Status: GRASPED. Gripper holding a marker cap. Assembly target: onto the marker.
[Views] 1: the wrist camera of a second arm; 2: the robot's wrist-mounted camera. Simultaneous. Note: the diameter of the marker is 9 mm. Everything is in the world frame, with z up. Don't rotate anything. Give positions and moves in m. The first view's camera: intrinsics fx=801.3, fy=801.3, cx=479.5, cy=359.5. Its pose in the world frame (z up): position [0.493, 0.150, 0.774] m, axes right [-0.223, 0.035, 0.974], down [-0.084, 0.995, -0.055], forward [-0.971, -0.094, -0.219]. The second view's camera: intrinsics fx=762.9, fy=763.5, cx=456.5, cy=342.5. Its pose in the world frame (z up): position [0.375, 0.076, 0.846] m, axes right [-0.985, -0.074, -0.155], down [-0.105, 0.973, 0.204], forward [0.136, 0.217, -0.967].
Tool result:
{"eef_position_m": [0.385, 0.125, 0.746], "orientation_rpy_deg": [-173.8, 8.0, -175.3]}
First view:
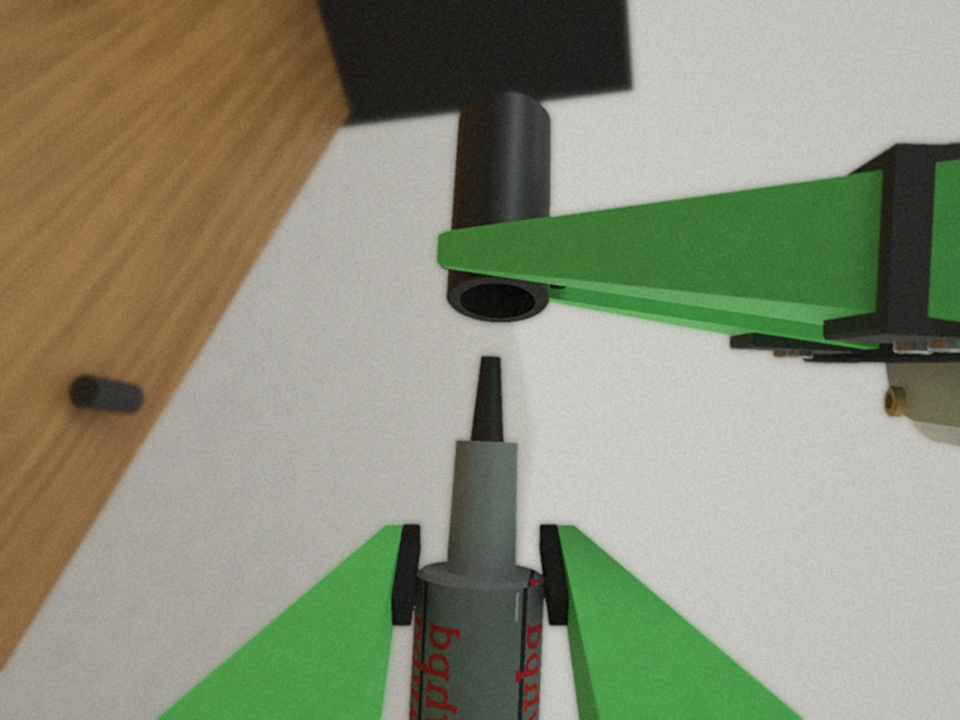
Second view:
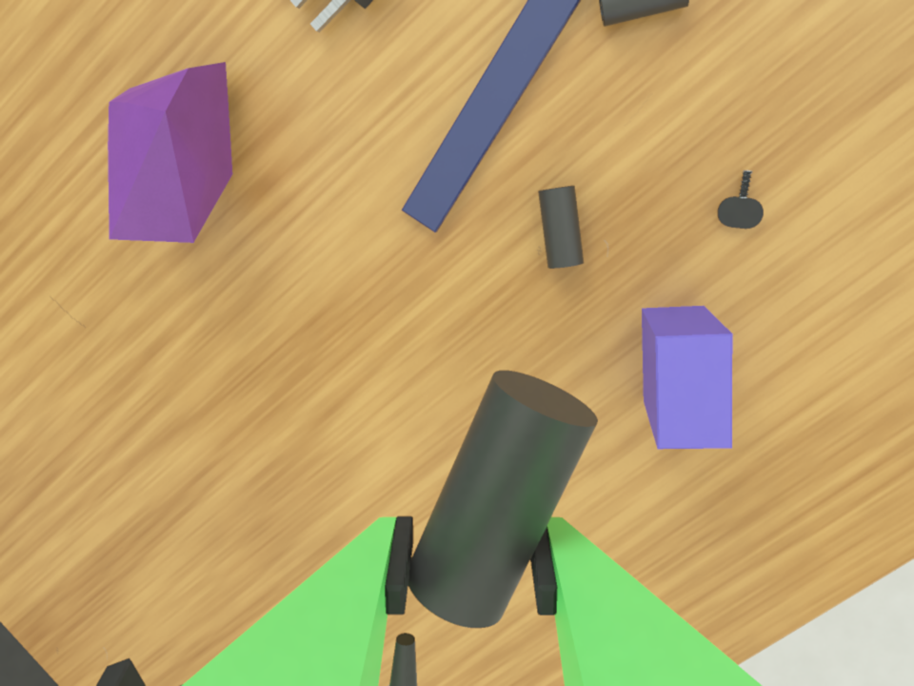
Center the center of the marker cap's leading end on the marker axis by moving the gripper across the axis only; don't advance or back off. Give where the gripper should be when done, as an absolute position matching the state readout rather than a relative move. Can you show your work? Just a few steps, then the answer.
Now at [0.385, 0.125, 0.746]
Move by [0.006, 0.000, 0.001]
x: 0.385 + 0.006 = 0.391
y: 0.125 + 0.000 = 0.125
z: 0.746 + 0.001 = 0.747
=> [0.391, 0.125, 0.747]
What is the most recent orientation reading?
[-173.8, 8.0, -175.3]
